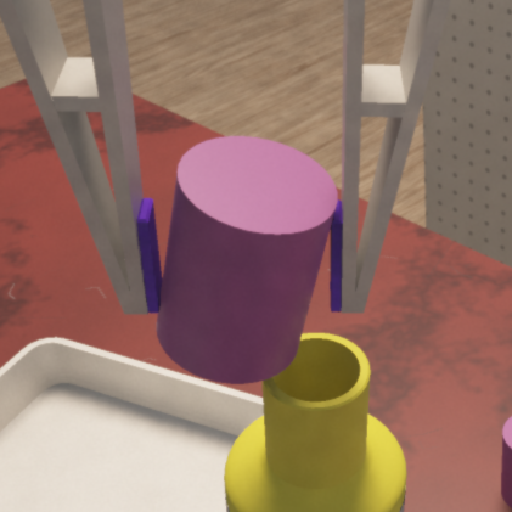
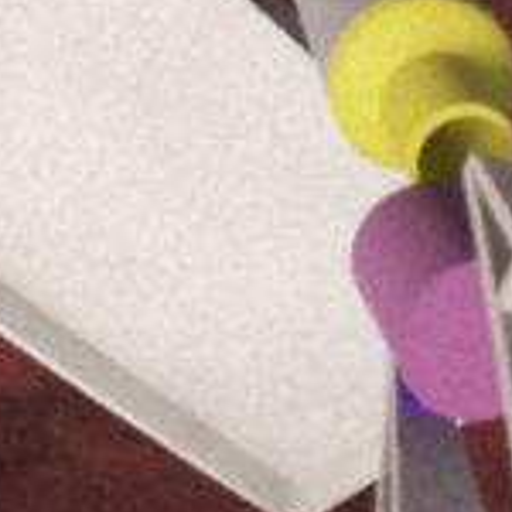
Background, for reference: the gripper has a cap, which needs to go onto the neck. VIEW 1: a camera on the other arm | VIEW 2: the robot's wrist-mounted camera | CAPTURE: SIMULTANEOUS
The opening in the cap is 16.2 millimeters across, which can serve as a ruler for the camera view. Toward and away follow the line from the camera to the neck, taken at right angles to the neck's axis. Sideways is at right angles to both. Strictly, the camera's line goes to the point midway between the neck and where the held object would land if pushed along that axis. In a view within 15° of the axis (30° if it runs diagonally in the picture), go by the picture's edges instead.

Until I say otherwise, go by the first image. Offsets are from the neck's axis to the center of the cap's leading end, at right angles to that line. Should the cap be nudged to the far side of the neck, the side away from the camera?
No
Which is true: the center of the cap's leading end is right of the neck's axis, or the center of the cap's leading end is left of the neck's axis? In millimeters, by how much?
Left, 12 mm
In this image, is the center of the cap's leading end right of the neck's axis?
No
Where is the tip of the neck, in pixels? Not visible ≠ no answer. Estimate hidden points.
(316, 368)
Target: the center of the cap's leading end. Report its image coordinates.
(228, 333)
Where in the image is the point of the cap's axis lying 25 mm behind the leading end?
(258, 186)
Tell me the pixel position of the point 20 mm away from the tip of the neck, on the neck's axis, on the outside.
(316, 258)
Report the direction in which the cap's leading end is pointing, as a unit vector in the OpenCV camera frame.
[-0.28, 0.72, 0.64]
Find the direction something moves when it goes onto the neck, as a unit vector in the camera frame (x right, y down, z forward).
[-0.08, 0.73, 0.68]
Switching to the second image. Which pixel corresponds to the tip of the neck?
(464, 159)
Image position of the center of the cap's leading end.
(423, 253)
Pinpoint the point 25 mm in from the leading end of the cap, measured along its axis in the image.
(485, 339)
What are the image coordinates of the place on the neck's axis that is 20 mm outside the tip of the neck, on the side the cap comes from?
(507, 243)
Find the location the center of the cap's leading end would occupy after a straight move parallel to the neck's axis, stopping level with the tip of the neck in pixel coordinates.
(416, 233)
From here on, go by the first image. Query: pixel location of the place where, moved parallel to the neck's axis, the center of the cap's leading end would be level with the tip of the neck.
(230, 357)
